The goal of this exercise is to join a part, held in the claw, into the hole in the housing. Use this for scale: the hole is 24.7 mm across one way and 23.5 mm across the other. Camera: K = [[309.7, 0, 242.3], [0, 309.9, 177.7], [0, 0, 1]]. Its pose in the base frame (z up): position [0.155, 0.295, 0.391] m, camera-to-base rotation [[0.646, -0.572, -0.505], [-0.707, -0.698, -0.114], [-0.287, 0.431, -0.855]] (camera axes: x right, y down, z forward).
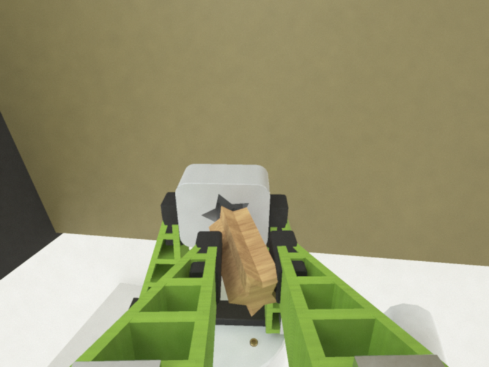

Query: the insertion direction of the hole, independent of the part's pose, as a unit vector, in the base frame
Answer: [-0.17, 0.19, -0.97]
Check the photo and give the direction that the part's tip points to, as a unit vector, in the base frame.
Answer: [-0.34, 0.39, -0.86]
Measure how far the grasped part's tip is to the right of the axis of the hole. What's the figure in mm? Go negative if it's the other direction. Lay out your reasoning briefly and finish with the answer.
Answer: Tip at (229, 220), hole at (227, 215)
Gap along the axis ≈ 6.0 mm
Pushed straight in, it lands at (230, 213)
Its miss has a component of 3.0 px to the right
Scale that way ≈ 2.05 px/mm
Offset = 3.0 / 2.05 = 1.5 mm
=> 1.5
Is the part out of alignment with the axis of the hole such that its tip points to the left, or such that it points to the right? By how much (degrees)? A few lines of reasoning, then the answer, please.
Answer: Tip at (229, 220)
30 mm back along its center line: (246, 264)
If it were straight, that would be at (224, 265)
The difference has a component of 21.8 px to the right
At about 2.6 px/mm, that's 21.8 / 2.6 = 8.4 mm
Its back end leans asin(8.4 / 30) = 16° that way, so its tip points to the left
=> 16° left
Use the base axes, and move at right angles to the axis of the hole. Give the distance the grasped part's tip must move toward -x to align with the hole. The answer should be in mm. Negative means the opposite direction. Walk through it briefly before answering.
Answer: Move to the right ≈ -1.5 mm, along [0.55, -0.79, -0.26]
Move further from the camera ≈ 1.6 mm, along [-0.81, -0.58, 0.03]
x: -1.5 × 0.55 + 1.6 × -0.81 = -2.1 mm
=> 2.1
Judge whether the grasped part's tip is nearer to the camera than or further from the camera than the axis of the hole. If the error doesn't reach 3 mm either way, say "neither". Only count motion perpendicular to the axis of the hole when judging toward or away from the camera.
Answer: neither
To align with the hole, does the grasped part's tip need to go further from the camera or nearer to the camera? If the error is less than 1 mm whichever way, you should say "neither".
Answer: Further
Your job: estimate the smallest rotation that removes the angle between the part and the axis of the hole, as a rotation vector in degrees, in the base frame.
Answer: [-12, -11, 0]
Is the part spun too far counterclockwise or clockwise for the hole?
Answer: Counterclockwise
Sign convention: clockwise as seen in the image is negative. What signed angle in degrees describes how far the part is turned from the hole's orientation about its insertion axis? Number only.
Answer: 6
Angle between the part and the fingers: 14°
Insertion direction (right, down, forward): [0.03, -0.45, 0.89]
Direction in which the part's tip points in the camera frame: [-0.25, -0.45, 0.86]
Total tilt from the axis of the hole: 16°
